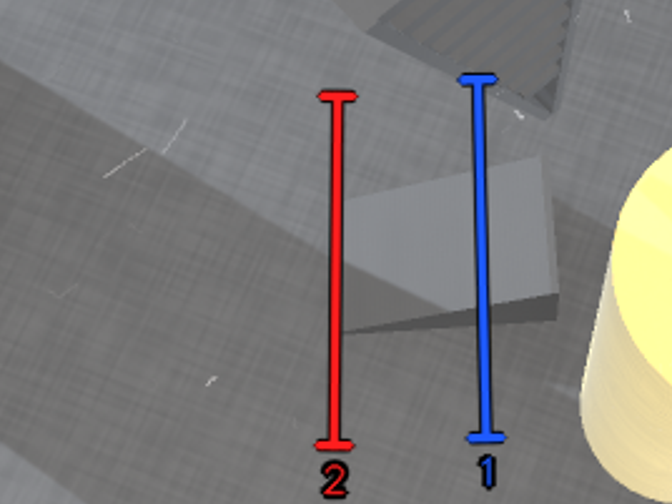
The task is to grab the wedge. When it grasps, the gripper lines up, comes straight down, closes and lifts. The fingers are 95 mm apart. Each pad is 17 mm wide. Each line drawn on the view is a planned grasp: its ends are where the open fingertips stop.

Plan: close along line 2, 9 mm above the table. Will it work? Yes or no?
No
